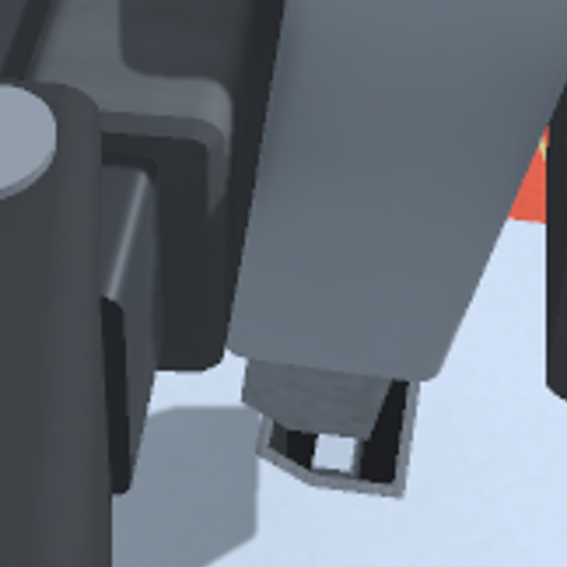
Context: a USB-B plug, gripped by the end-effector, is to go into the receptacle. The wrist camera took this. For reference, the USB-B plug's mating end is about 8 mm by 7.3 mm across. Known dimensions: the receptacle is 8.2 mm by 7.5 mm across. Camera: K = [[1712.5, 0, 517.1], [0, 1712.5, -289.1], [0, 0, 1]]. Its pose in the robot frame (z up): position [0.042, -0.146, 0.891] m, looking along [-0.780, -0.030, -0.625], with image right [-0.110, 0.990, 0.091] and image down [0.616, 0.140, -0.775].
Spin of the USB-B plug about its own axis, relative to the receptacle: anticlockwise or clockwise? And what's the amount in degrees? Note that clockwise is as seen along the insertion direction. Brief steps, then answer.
Across its tip, its midline runs from [247, 354] to [374, 372]
Matched to the receptacle, that would run from [248, 350] to [374, 376]
So it's rolled about 4° anticlockwise
Final answer: Anticlockwise, 4 degrees
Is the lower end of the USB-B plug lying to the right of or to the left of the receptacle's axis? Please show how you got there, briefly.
Tip at [311, 363], receptacle at [340, 409]
Gap along the axis ≈ 5.7 mm
Pushed straight in, it lands at [309, 415]
Its miss has a component of 30.8 px to the left
Scale that way ≈ 17.04 px/mm
Offset = 30.8 / 17.04 = 1.8 mm
Final answer: Left
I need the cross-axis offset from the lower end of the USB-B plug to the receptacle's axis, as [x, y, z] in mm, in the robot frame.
[-0.6, 1.7, 0.0]
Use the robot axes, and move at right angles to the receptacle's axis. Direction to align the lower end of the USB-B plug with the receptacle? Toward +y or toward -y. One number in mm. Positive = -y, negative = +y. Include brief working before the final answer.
Move to the right ≈ 1.8 mm, along [-0.16, 0.99, 0.00]
Move further from the camera ≈ 0.3 mm, along [-0.99, -0.16, 0.00]
y: 1.8 × 0.99 + 0.3 × -0.16 = 1.7 mm
Final answer: -1.7
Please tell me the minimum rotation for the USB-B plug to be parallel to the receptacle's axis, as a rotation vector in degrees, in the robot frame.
[8, -5, 0]
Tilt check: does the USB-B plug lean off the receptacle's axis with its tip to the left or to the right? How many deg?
Left, 7 degrees
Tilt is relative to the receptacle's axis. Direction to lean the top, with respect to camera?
Away from the camera.
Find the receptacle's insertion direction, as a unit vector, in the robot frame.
[0.00, 0.00, -1.00]
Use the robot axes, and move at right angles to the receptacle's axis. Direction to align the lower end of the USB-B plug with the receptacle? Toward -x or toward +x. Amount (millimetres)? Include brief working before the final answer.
Move to the right ≈ 1.8 mm, along [-0.16, 0.99, 0.00]
Move further from the camera ≈ 0.3 mm, along [-0.99, -0.16, 0.00]
x: 1.8 × -0.16 + 0.3 × -0.99 = -0.6 mm
Final answer: -x, 0.6 mm
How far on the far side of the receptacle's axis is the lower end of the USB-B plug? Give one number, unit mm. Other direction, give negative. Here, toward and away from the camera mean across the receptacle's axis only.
-0.3
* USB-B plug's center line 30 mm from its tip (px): [402, 70]
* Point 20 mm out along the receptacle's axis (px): [351, 208]
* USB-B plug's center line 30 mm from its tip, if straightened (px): [321, 11]
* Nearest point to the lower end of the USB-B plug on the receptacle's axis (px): [343, 358]
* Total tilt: 9 degrees
